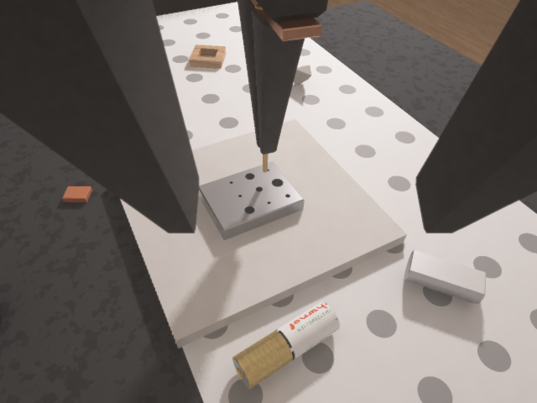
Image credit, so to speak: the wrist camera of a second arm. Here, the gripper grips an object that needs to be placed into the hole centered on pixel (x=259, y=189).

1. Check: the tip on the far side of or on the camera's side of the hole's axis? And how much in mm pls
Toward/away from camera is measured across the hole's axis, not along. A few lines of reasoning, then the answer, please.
Tip at x=264, y=171, hole at x=259, y=189
Gap along the axis ≈ 9.4 mm
Pushed straight in, it lands at x=264, y=179
Its miss has a component of 10.1 px away from the camera
Scale that way ≈ 0.83 px/mm
Offset = 10.1 / 0.83 = 12.2 mm
Answer: 12.2 mm to the far side
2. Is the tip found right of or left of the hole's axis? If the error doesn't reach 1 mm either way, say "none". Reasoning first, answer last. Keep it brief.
Tip at x=264, y=171, hole at x=259, y=189
Gap along the axis ≈ 9.4 mm
Pushed straight in, it lands at x=264, y=179
Its miss has a component of 5.4 px right
Scale that way ≈ 1.19 px/mm
Offset = 5.4 / 1.19 = 4.5 mm
Answer: right
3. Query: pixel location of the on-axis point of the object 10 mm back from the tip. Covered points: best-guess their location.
x=265, y=162
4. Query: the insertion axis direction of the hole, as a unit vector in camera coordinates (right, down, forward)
[-0.02, 0.69, 0.73]
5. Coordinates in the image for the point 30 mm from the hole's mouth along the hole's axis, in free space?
x=259, y=161
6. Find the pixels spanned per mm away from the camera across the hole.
0.9
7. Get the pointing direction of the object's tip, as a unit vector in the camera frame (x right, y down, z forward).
[-0.02, 0.61, 0.79]
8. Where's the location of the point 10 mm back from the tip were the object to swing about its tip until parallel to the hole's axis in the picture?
x=265, y=161
